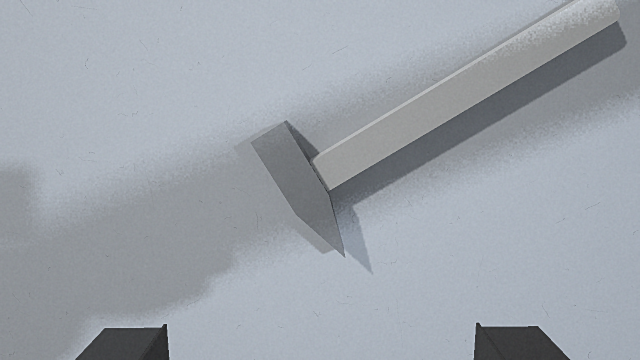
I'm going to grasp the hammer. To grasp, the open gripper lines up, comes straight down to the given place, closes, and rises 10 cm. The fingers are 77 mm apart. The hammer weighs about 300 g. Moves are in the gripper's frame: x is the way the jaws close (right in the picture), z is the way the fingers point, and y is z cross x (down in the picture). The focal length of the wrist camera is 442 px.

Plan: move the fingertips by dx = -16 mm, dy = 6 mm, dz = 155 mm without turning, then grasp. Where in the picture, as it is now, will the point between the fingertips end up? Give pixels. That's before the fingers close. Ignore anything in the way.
(294, 211)

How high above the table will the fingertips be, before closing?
14 mm

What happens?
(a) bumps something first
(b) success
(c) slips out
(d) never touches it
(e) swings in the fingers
b

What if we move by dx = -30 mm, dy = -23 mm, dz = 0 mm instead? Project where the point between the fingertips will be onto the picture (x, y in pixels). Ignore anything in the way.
(197, 256)

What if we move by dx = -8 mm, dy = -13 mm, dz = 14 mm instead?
(291, 272)
